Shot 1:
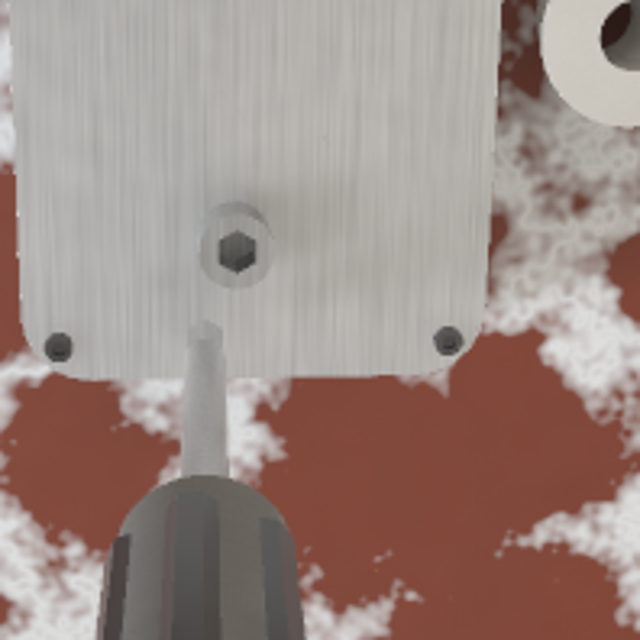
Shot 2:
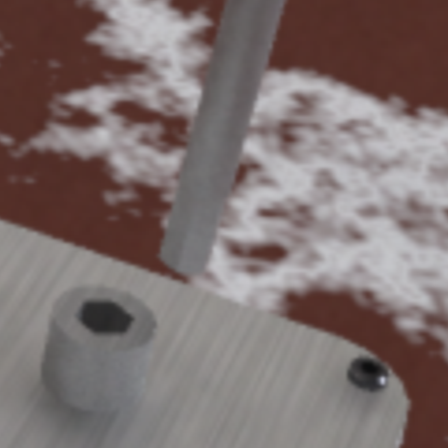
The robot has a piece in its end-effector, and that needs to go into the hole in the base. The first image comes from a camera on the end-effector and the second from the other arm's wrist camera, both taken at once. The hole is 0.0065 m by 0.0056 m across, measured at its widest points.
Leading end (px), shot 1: (205, 337)
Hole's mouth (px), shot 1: (236, 252)
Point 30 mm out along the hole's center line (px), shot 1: (252, 310)
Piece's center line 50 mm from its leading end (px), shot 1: (204, 460)
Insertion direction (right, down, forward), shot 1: [-0.05, -0.36, 0.93]
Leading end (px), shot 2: (183, 261)
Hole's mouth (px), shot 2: (104, 317)
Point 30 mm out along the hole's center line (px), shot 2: (153, 74)
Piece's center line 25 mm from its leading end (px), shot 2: (236, 67)
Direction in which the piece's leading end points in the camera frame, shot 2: [-0.19, 0.88, 0.43]
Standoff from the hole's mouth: 1.4 mm
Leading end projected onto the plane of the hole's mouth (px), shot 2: (181, 272)
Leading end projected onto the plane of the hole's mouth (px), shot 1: (204, 334)

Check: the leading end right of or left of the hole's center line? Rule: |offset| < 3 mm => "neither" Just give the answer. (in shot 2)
Right

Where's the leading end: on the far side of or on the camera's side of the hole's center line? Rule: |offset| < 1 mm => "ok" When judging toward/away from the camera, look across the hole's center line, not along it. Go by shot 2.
Far side

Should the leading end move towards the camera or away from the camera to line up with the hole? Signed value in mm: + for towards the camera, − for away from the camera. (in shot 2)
+11.1

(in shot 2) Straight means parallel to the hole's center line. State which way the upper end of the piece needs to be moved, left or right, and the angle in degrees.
Left, 2.8 degrees

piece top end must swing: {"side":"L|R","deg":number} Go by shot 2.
{"side":"L","deg":2.8}
